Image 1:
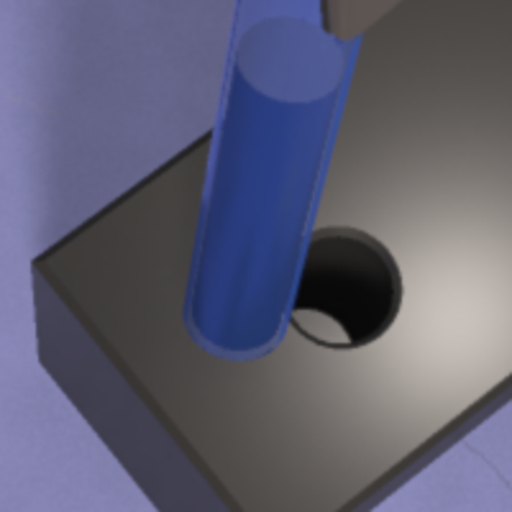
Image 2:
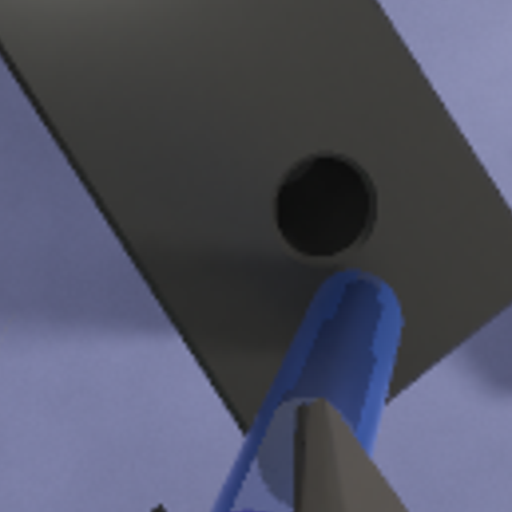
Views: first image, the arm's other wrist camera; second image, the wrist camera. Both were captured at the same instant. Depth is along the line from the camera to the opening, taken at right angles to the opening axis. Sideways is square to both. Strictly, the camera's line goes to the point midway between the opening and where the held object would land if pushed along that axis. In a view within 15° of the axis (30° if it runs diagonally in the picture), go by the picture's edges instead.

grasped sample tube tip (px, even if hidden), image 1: [234, 319]
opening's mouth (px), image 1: [340, 287]
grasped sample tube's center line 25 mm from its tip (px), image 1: [259, 204]
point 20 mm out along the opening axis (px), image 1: [361, 245]
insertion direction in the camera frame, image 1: [-0.14, 0.11, 0.98]
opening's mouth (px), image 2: [323, 208]
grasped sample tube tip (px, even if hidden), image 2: [356, 316]
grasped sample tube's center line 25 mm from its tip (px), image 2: [336, 374]
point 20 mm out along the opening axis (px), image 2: [353, 251]
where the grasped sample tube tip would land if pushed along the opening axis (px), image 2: [351, 308]
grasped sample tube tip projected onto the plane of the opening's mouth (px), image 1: [232, 326]
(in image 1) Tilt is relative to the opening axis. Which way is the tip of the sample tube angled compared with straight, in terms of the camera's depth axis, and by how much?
Toward the camera, 19°
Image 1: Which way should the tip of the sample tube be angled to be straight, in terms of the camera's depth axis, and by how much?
Away from the camera, 19°
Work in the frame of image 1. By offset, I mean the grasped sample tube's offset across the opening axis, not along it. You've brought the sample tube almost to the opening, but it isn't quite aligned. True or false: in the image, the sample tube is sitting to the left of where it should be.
True
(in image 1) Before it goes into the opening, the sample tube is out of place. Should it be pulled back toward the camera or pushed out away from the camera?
Pushed out
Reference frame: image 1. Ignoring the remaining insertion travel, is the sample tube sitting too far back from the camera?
No.
